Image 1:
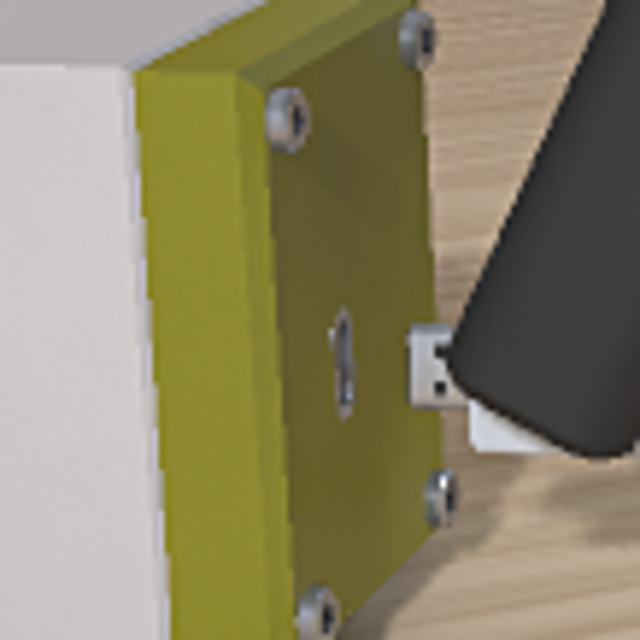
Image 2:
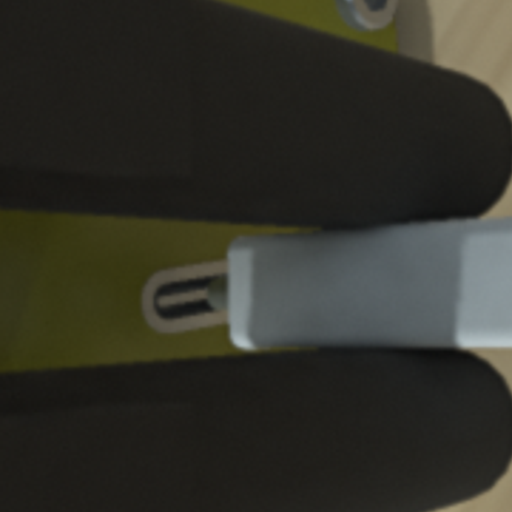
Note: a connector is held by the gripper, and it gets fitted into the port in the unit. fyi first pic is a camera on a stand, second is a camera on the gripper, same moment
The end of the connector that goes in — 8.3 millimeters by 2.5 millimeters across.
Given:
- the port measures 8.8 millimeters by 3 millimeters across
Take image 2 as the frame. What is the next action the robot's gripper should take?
Roll the connector 8° counterclockwise, as seen from its tail end. Then slide it straight in.
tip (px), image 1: [411, 366]
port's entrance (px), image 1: [343, 364]
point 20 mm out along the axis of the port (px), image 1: [542, 373]
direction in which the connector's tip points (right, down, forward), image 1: [-0.94, -0.02, 0.35]
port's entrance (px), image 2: [197, 296]
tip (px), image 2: [247, 293]
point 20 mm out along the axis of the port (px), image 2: [357, 296]
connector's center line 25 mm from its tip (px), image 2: [467, 285]
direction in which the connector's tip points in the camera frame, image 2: [-0.70, 0.02, 0.71]
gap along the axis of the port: 6.8 mm
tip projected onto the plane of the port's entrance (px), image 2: [196, 293]
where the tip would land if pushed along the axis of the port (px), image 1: [344, 362]
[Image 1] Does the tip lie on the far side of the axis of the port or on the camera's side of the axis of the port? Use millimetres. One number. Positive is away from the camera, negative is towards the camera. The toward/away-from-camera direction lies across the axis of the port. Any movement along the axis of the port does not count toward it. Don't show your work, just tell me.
0.2
